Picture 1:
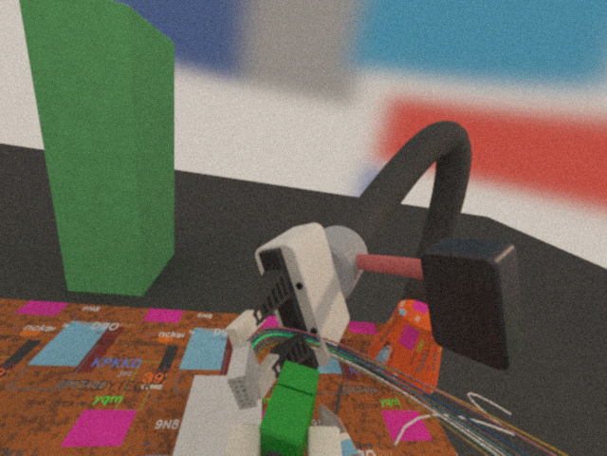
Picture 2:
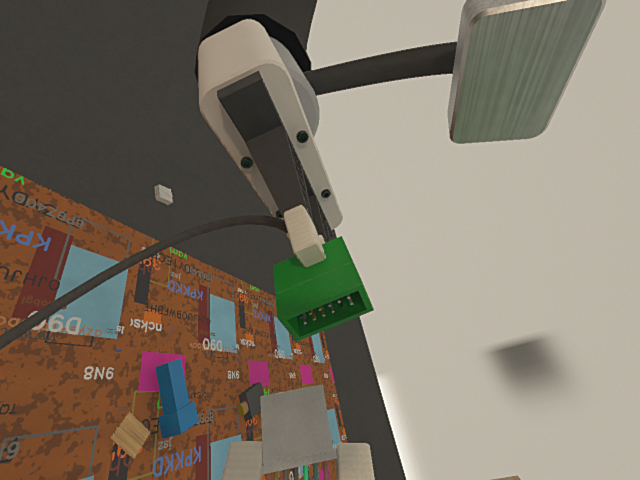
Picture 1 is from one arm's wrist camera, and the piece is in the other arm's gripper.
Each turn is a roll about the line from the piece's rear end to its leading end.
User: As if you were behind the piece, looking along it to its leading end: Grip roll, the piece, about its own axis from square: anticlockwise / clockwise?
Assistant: Anticlockwise
